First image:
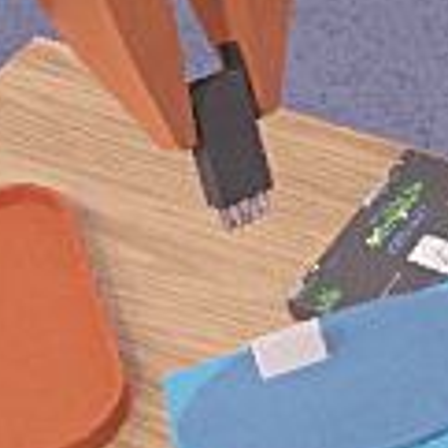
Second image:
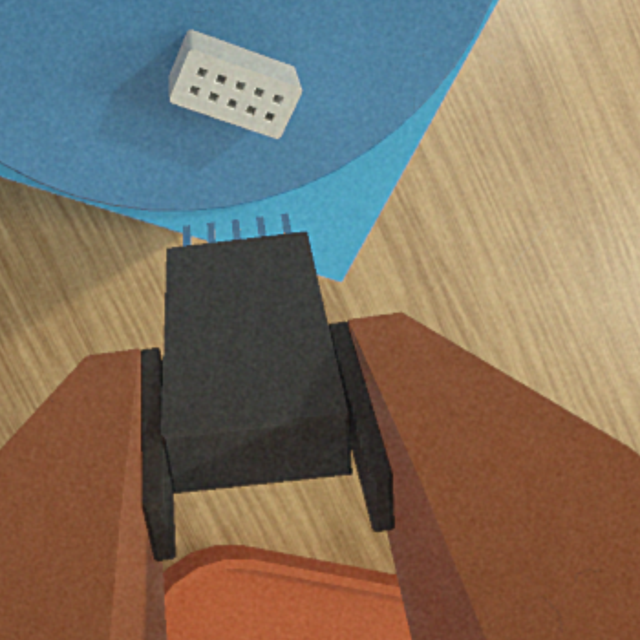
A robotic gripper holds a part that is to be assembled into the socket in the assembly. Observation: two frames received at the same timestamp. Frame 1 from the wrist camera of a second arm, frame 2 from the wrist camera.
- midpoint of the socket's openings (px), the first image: [285, 334]
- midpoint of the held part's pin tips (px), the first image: [248, 223]
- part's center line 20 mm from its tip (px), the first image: [224, 135]
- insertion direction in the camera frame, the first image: [0.23, 0.92, 0.33]
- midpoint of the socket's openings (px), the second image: [235, 95]
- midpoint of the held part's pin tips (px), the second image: [237, 233]
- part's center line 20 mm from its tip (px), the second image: [248, 352]
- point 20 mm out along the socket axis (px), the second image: [250, 171]
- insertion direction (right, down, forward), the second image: [-0.04, -0.49, 0.87]
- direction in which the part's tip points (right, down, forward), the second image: [-0.01, -0.47, 0.88]
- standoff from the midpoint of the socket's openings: 25 mm
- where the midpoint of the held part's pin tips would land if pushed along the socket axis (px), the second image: [222, 128]
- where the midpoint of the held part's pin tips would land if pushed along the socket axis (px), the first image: [281, 328]

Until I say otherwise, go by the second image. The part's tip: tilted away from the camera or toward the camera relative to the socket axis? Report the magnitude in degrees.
away, 2 deg

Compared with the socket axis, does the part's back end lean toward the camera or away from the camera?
toward

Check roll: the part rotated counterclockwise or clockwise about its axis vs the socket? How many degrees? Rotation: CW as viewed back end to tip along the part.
counterclockwise, 29 deg

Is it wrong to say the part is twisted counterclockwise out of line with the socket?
No

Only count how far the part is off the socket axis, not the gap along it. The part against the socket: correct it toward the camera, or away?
toward the camera

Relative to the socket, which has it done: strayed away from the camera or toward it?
away

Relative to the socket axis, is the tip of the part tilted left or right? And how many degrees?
right, 1 deg
